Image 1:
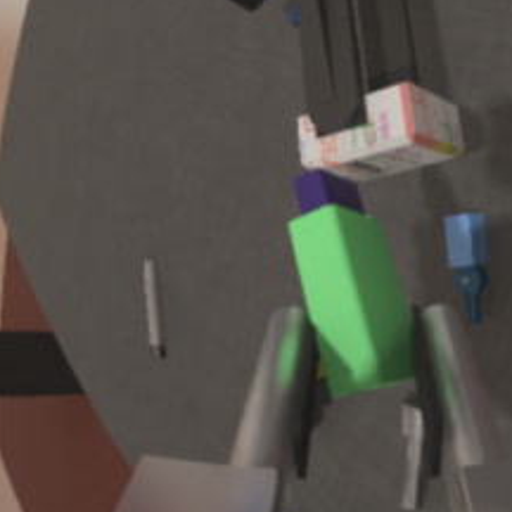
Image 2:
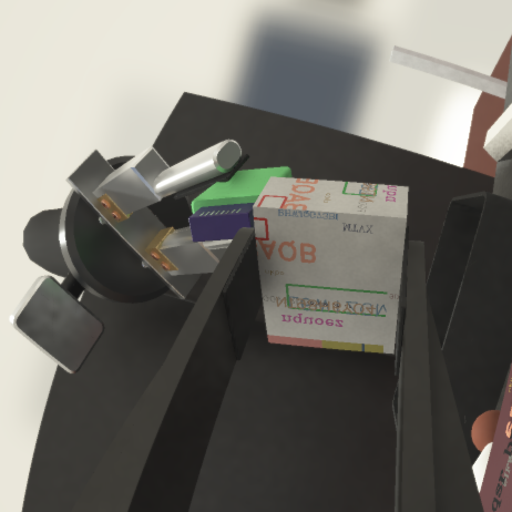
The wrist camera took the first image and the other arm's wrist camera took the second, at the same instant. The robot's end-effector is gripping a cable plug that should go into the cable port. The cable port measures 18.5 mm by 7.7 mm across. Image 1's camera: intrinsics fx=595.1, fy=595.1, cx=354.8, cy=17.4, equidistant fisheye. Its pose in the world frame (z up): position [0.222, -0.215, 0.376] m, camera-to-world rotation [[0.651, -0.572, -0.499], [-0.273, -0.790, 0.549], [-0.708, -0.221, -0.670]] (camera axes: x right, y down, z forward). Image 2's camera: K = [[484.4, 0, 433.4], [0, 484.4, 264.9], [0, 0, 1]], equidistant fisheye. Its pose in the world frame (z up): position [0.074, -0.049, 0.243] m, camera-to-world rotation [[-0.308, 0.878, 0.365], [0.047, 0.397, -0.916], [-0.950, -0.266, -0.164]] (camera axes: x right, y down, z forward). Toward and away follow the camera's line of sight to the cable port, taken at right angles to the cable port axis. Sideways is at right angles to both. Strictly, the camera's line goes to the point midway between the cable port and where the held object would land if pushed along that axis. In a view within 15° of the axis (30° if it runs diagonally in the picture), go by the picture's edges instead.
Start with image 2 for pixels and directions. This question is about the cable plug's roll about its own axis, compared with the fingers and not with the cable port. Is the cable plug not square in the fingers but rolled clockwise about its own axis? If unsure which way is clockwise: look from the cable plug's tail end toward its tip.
no
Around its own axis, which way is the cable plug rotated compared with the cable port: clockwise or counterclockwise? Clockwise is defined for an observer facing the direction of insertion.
clockwise
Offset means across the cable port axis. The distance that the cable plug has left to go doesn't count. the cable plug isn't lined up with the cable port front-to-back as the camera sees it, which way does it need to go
forward, toward the camera
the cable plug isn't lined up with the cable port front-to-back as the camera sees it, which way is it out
back, away from the camera
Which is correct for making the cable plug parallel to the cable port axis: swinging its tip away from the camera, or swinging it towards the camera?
away
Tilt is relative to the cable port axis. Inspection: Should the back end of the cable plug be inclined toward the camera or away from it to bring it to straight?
The back end should be inclined 13° toward the camera.
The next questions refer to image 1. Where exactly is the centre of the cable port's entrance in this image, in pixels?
(373, 165)
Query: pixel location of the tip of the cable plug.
(325, 181)
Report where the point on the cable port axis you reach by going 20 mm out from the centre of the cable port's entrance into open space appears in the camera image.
(381, 233)
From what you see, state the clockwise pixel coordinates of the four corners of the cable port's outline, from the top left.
(343, 164), (366, 158), (400, 167), (378, 172)
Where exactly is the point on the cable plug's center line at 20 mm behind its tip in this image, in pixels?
(346, 260)
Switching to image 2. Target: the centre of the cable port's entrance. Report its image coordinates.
(332, 235)
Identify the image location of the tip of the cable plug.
(219, 227)
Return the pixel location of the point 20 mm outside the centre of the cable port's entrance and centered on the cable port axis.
(343, 196)
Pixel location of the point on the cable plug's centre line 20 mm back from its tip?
(239, 207)
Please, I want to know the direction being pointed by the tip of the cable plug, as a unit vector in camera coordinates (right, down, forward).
[0.10, 0.39, -0.91]
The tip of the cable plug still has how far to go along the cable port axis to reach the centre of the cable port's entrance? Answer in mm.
10.1 mm
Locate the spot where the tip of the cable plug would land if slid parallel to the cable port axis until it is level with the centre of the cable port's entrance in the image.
(206, 248)
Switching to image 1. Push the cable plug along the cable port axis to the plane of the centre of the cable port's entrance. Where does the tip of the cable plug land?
(322, 140)
